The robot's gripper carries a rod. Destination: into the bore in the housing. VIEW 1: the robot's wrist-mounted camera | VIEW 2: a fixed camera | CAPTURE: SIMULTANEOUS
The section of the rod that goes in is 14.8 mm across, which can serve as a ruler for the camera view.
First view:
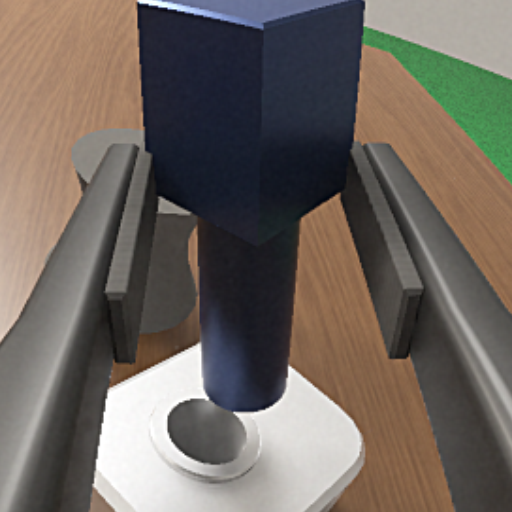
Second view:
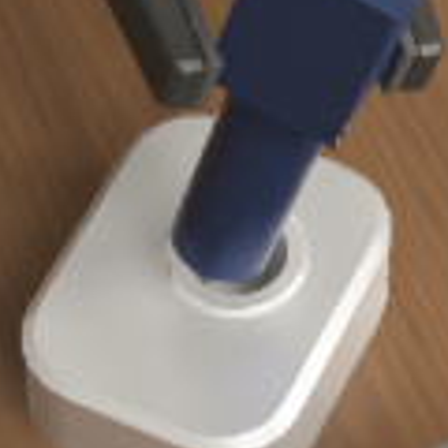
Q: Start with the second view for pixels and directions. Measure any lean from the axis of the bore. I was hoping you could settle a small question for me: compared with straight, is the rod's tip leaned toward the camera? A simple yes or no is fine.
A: Yes
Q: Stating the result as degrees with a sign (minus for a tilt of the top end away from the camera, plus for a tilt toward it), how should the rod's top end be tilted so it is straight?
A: +5°
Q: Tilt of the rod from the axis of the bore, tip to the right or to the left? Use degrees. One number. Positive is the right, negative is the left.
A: -16
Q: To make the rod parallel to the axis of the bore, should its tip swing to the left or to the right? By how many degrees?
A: 16 degrees right
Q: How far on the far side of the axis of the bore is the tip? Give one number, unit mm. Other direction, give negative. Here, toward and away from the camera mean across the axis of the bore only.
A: -5.0
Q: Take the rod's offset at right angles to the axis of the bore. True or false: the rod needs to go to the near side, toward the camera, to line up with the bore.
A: False
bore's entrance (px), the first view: [207, 430]
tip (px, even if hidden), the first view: [244, 388]
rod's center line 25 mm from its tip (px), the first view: [247, 276]
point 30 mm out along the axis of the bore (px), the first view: [262, 308]
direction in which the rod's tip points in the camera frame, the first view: [0.00, 0.86, 0.51]
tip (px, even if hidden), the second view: [216, 249]
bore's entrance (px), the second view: [237, 251]
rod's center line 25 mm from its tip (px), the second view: [265, 140]
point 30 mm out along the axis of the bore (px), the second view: [236, 134]
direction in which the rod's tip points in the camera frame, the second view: [-0.27, 0.57, 0.77]
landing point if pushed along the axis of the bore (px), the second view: [217, 280]
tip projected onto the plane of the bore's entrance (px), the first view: [229, 418]
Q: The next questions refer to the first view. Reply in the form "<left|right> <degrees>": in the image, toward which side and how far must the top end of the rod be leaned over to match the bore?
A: right 16
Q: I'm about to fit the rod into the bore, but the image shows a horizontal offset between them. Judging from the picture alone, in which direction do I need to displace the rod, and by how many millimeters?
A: Left, 2.8 mm.
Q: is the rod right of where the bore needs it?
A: yes
